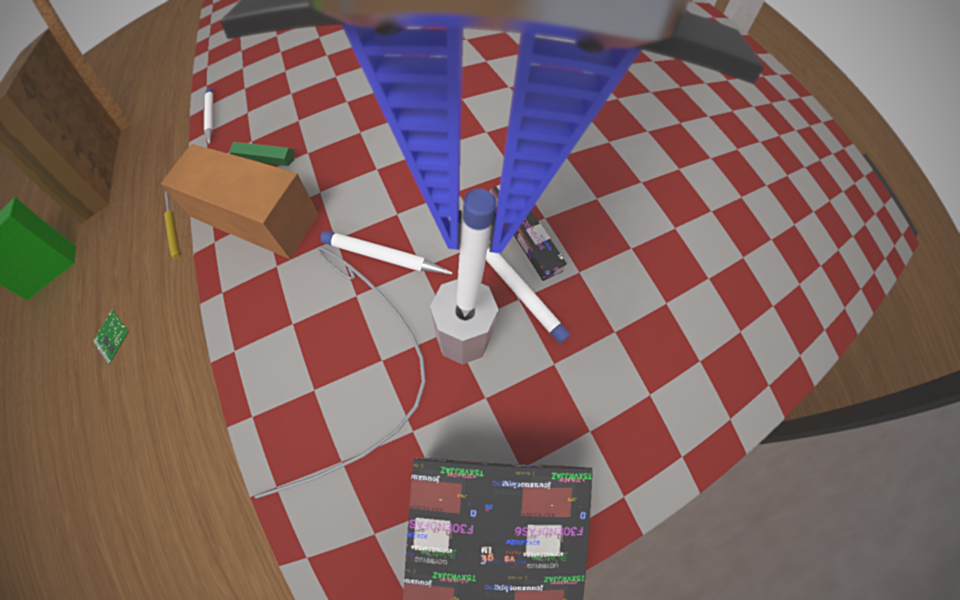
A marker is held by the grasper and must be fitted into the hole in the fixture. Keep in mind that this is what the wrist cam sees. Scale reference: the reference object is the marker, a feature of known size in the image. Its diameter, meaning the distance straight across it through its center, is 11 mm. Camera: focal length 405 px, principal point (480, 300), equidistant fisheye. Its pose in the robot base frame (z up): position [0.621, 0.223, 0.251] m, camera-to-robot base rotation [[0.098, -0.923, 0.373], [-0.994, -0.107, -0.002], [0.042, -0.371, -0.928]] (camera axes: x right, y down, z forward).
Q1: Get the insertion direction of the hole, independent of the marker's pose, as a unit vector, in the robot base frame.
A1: [0.00, 0.00, -1.00]
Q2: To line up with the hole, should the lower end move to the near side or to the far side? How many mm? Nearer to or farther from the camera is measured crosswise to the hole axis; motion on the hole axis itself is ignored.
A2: far side, 3.6 mm
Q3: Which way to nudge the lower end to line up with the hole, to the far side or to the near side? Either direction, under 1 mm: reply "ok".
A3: far side
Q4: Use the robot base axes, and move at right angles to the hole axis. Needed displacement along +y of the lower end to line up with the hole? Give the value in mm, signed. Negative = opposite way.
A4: 0.3
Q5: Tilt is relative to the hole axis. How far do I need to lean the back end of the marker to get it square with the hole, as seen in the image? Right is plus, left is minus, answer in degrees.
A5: -2°
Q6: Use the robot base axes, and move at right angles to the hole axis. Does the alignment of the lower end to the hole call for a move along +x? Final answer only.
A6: yes
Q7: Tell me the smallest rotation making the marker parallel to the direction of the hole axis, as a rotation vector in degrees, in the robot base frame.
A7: [-2, 0, 0]
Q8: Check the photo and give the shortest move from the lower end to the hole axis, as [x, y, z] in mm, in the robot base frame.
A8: [3.6, 0.3, 0.0]
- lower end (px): (465, 315)
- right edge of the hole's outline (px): (475, 311)
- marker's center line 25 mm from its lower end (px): (467, 299)
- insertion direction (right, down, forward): [-0.04, 0.37, 0.93]
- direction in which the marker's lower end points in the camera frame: [-0.08, 0.37, 0.93]
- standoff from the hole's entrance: 1.8 mm
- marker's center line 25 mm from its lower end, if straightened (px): (465, 299)
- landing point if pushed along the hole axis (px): (465, 316)
